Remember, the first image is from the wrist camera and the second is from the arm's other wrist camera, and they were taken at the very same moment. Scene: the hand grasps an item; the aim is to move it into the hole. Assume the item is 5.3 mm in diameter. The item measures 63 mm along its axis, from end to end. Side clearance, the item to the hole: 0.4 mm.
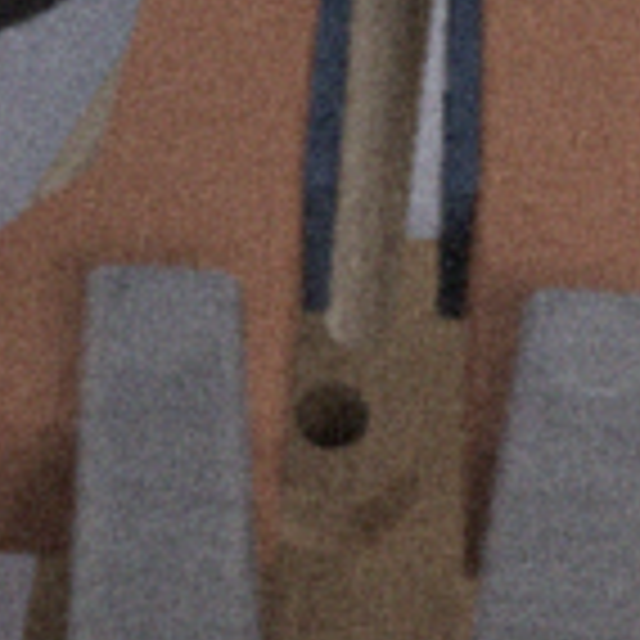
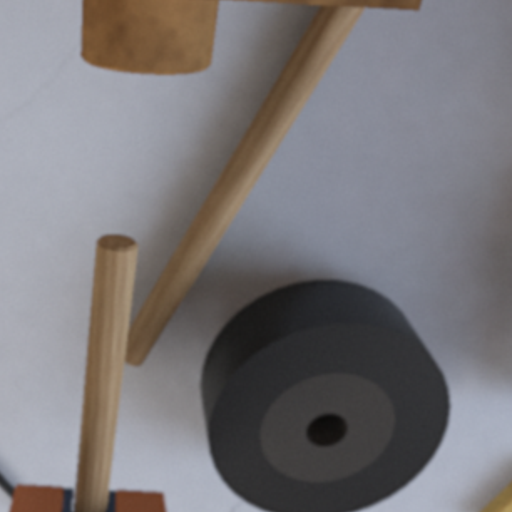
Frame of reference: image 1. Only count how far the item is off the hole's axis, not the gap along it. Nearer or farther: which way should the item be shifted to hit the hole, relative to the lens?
Farther

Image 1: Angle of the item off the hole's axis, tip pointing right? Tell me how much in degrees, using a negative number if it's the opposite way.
-2.0

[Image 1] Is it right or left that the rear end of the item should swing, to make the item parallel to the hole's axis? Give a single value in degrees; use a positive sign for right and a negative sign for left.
-2.0

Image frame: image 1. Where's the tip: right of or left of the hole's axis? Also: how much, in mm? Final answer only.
Right, 1.8 mm

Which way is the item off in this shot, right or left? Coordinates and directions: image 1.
It's off to the right.
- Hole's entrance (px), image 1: [332, 415]
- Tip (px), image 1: [359, 321]
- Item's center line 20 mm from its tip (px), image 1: [376, 157]
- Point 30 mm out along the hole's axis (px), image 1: [339, 194]
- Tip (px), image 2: [117, 240]
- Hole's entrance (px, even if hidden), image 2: [145, 62]
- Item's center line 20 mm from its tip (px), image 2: [103, 377]
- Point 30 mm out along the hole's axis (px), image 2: [126, 304]
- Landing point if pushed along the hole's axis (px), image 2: [129, 67]
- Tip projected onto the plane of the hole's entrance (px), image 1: [353, 458]

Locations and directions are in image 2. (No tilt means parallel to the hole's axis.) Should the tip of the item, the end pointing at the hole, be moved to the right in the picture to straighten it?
No

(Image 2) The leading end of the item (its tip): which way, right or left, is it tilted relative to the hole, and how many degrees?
Right, 2.0°
